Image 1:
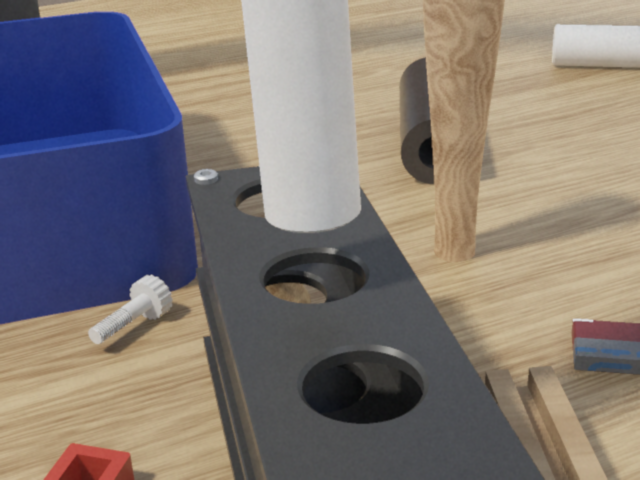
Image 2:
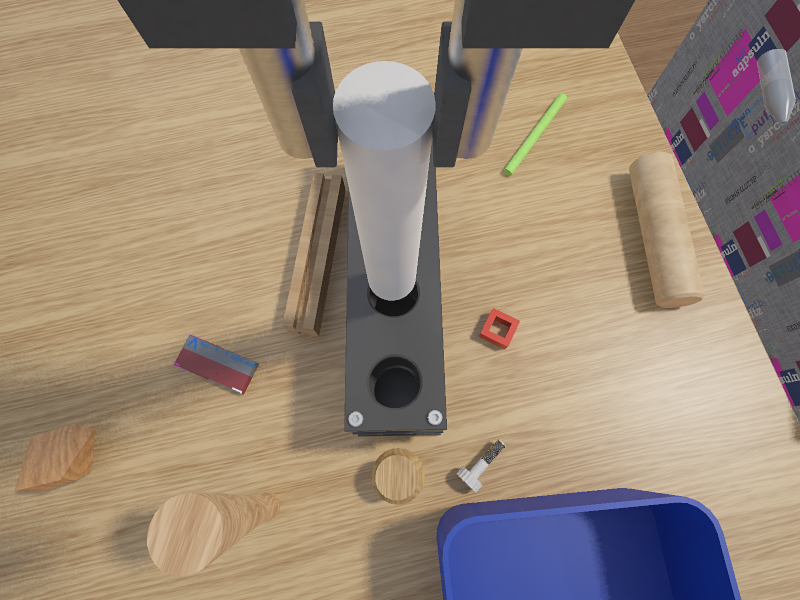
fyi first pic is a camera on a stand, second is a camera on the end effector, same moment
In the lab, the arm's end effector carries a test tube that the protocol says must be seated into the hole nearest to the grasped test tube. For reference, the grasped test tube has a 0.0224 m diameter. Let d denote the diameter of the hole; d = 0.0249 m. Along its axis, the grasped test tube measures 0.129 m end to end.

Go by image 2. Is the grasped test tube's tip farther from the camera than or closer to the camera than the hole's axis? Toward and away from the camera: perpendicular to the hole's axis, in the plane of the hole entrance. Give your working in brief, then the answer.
Image 2: tip at (391, 278), hole at (393, 292)
Image 1: tip at (313, 214), hole at (314, 274)
Let g be the gap along the axis, d the offset away from image 2's camera, and s the offset to the right in image 2
s ≈ 0.1 mm
In image 2 it looks 6.8 mm out along the axis: 0.32 g + 0.95 d = 6.8
In image 1 it looks 13.9 mm out along the axis: 0.86 g - 0.48 d - 0.15 s = 13.9
Solving: g = 17.0 mm, d = 1.4 mm
So: farther
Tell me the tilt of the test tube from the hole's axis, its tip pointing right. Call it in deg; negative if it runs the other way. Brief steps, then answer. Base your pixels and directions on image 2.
Tip at (391, 278)
50 mm back along its center line: (390, 238)
If it were straight, that would be at (386, 232)
The difference has a component of 3.2 px right
At about 2.67 px/mm, that's 3.2 / 2.67 = 1.2 mm
Its rear end leans asin(1.2 / 50) = 1° that way, so its tip points left
So: -1
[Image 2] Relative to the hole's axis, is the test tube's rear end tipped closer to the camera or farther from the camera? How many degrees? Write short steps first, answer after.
Tip at (391, 278)
50 mm back along its center line: (390, 238)
If it were straight, that would be at (386, 232)
The difference has a component of 7.1 px closer to the camera
At about 2.43 px/mm, that's 7.1 / 2.43 = 2.9 mm
Its rear end leans asin(2.9 / 50) = 3° that way, so its tip points farther from the camera
So: closer, 3°
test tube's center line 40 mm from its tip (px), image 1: (298, 45)
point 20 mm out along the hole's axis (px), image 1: (311, 200)
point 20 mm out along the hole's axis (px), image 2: (391, 278)
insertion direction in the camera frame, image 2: [0.03, 0.30, 0.95]
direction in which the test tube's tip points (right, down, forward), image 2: [0.00, 0.25, 0.97]
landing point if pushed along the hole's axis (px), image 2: (393, 289)
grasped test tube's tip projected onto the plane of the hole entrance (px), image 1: (315, 276)
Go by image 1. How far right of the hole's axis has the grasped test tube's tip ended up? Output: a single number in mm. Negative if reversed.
0.3
